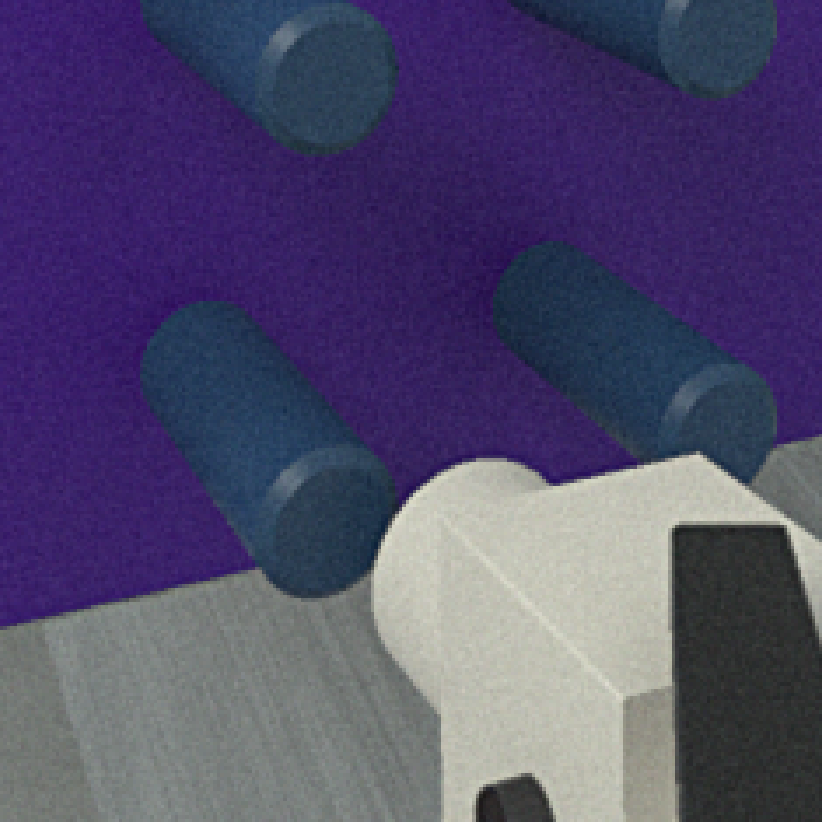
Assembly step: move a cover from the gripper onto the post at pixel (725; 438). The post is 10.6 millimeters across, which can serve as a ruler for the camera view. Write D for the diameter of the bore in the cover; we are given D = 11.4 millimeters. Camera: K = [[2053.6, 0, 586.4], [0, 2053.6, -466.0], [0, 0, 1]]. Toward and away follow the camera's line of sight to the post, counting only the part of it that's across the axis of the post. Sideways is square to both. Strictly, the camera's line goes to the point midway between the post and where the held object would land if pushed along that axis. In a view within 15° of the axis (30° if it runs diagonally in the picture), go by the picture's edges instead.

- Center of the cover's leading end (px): (472, 569)
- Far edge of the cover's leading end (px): (541, 629)
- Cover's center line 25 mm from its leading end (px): (643, 746)
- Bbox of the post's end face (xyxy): [677, 381, 772, 495]
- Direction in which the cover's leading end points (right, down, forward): [-0.45, 0.04, 0.89]
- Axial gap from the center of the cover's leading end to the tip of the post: 0.0048 m
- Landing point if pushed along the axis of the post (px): (444, 538)
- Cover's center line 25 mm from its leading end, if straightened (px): (643, 762)
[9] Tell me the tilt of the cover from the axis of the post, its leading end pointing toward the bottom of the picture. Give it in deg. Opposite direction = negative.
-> +1
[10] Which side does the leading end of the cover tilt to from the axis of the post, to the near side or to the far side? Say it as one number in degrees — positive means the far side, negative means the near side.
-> +1
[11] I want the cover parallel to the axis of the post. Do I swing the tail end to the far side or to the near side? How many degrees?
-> Far side, 1 degree
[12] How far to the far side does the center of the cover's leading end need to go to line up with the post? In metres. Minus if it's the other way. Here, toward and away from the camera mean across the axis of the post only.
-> +0.0143
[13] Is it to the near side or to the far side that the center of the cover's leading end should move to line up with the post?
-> Far side
